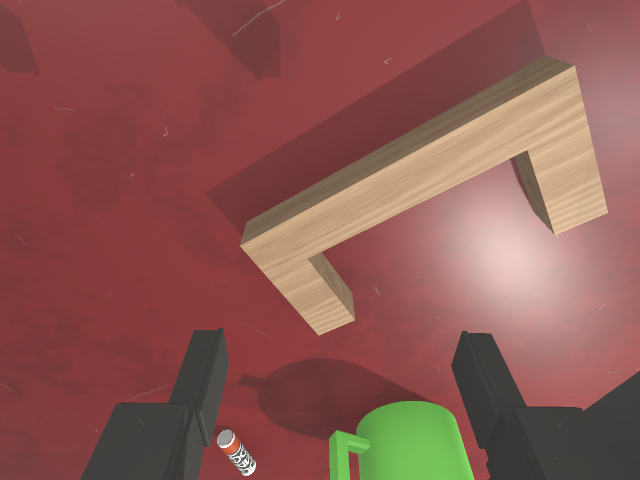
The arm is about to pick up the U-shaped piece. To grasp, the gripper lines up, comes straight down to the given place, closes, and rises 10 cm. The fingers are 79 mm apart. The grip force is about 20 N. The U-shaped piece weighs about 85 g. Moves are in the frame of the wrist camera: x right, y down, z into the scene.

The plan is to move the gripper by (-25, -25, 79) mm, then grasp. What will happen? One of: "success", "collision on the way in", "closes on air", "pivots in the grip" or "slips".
success

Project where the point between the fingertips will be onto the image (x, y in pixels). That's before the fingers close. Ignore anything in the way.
(287, 261)
